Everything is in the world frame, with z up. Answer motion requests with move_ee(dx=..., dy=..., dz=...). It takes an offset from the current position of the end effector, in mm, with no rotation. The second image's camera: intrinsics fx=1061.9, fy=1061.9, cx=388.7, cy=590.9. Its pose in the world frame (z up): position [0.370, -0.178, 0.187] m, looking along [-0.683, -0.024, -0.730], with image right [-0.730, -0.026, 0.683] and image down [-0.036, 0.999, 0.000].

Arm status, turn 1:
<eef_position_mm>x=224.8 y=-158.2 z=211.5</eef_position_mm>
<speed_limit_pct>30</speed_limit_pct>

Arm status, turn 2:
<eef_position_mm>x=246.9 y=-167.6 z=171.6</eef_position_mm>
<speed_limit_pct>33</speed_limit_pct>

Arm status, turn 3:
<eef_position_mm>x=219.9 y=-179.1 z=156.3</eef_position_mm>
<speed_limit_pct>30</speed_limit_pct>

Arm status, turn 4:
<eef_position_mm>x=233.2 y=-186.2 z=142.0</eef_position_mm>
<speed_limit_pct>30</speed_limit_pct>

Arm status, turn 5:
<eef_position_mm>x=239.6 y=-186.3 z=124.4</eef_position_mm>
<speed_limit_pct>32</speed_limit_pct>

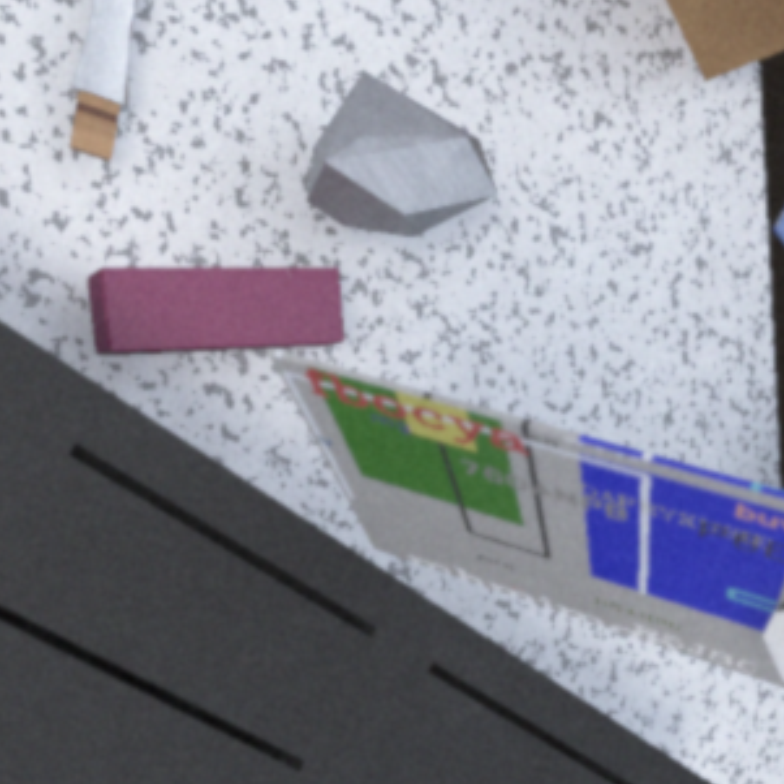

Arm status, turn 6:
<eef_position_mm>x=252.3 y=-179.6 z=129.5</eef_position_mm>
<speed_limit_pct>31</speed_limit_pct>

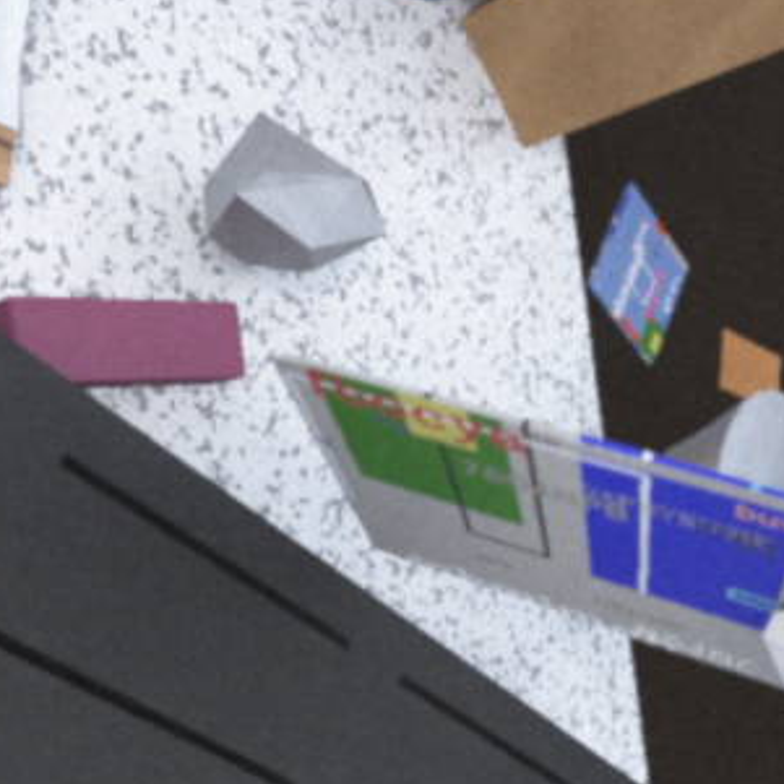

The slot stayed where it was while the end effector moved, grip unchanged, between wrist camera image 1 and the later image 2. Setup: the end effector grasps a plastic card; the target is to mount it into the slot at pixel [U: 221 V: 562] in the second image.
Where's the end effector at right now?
x=252.3 y=-179.6 z=129.5
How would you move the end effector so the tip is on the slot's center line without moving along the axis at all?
move_ee(dx=6.0, dy=13.3, dz=0.0)
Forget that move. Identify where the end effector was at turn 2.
x=246.9 y=-167.6 z=171.6
